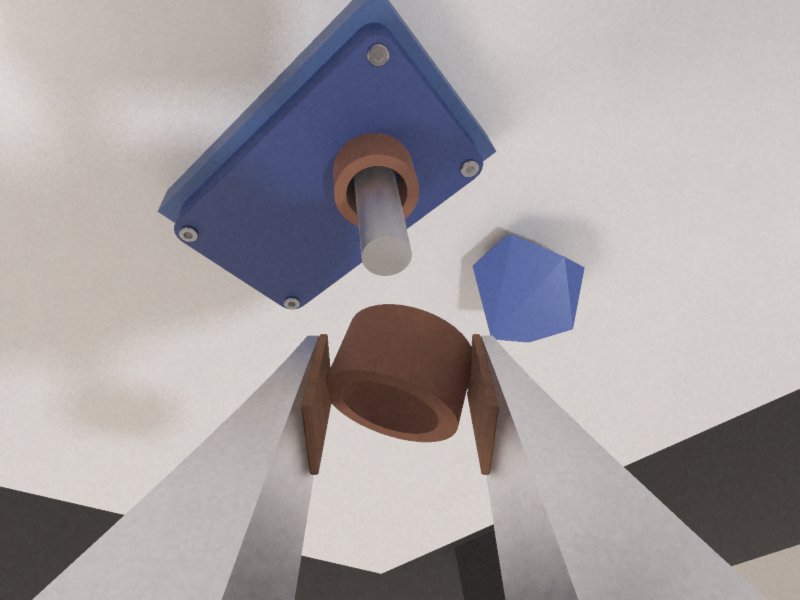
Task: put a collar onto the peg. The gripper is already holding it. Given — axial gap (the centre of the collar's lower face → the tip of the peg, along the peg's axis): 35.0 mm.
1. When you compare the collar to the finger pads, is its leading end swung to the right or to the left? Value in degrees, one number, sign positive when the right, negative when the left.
17
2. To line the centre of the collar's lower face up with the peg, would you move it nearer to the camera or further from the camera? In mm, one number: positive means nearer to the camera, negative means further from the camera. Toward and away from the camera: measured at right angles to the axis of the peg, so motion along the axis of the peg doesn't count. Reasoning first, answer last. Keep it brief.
Leading end at (410, 344), peg at (386, 256)
Gap along the axis ≈ 35.0 mm
Pushed straight on, it lands at (393, 244)
Its miss has a component of 11.5 px nearer to the camera
Scale that way ≈ 3.0 px/mm
Offset = 11.5 / 3.0 = 3.8 mm
Answer: -3.8
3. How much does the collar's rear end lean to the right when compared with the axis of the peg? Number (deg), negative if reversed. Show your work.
Leading end at (410, 344)
10 mm back along its center line: (397, 385)
If it were straight, that would be at (417, 383)
The difference has a component of 21.0 px to the left
At about 5.11 px/mm, that's 21.0 / 5.11 = 4.1 mm
Its rear end leans asin(4.1 / 10) = 24° that way, so its leading end points to the right
Answer: -24
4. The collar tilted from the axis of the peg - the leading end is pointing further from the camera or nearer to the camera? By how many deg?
nearer, 6°
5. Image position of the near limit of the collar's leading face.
(401, 303)
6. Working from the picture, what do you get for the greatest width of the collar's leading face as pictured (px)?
128 px
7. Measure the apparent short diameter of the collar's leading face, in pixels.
67 px
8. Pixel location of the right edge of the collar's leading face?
(474, 356)
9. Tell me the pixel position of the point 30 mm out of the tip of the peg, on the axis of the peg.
(400, 340)
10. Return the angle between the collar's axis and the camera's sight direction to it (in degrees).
58°
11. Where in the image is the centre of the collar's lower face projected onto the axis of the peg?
(402, 357)
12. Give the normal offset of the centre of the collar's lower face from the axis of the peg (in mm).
4.4 mm
